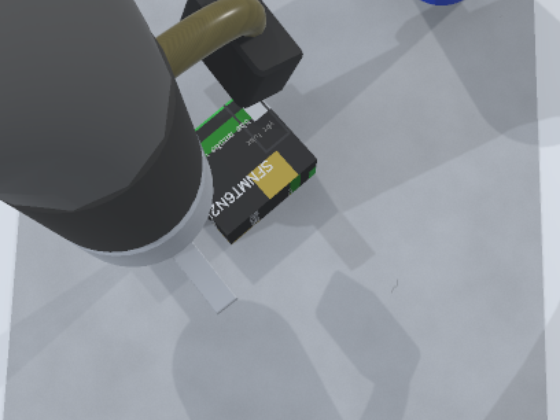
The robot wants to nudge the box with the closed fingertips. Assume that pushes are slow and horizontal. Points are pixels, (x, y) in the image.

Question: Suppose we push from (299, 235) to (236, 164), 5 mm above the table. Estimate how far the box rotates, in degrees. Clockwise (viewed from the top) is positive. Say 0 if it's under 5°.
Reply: 0
